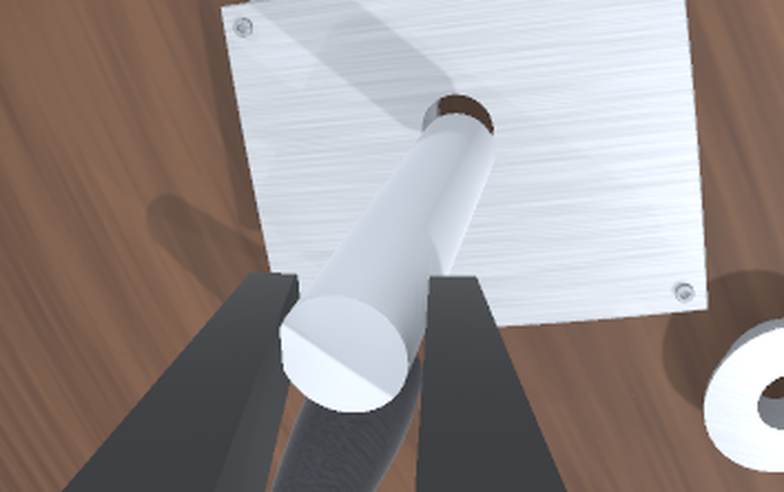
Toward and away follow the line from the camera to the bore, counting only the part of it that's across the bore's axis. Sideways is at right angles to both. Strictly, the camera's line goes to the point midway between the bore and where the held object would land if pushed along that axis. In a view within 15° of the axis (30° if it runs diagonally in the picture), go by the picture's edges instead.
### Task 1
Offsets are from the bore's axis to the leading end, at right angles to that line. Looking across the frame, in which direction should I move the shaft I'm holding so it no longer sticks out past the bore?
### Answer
To the left.
